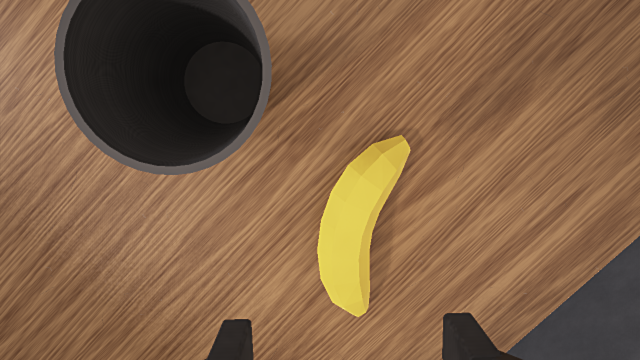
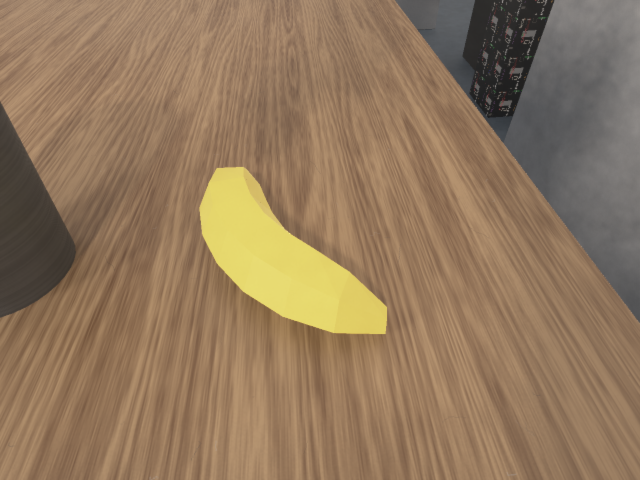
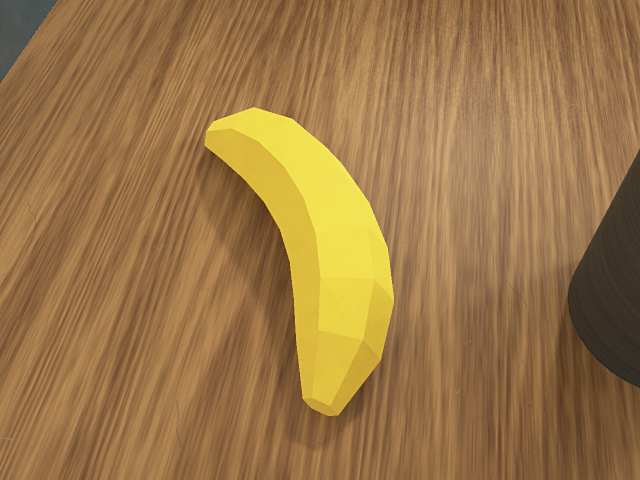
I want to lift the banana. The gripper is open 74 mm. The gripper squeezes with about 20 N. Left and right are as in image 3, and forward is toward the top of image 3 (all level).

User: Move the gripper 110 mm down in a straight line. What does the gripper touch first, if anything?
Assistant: Nothing
